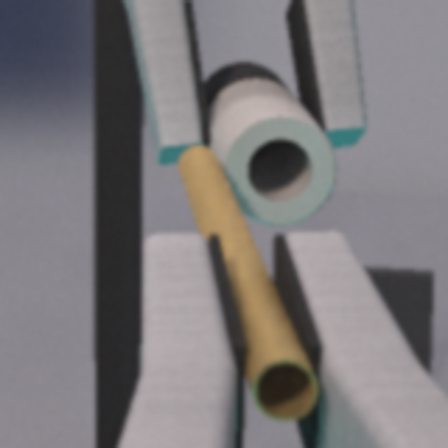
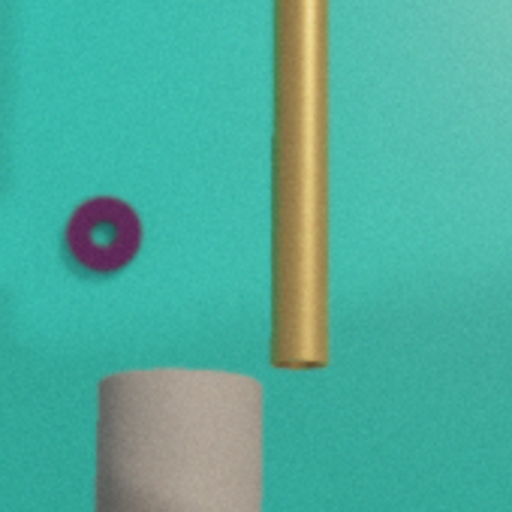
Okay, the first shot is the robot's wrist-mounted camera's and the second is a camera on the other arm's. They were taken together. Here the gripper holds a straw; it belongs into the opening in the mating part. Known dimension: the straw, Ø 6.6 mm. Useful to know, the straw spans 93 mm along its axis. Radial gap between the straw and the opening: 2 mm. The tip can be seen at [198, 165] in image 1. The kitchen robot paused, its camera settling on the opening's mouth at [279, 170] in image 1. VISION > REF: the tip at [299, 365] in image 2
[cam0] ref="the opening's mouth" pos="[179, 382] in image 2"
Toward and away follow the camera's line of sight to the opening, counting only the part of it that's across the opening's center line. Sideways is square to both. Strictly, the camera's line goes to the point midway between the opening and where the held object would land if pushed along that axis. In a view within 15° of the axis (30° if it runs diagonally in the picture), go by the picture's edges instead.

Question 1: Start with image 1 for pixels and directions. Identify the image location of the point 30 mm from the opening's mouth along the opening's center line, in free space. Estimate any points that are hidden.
[310, 221]
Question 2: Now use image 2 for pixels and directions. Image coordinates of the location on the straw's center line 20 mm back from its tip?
[300, 194]
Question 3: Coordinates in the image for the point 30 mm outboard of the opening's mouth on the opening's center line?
[184, 130]
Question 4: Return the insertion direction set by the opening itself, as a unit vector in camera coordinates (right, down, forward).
[-0.04, 0.98, -0.18]
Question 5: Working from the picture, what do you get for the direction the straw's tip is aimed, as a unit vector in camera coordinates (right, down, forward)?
[-0.04, 0.98, -0.18]
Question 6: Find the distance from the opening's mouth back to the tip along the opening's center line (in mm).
2
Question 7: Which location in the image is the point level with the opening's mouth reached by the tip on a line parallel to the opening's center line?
[299, 383]
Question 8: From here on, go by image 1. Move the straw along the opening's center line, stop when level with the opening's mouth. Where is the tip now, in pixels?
[197, 162]
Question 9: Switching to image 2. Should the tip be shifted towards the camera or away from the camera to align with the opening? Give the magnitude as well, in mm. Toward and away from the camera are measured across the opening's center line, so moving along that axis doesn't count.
0 mm
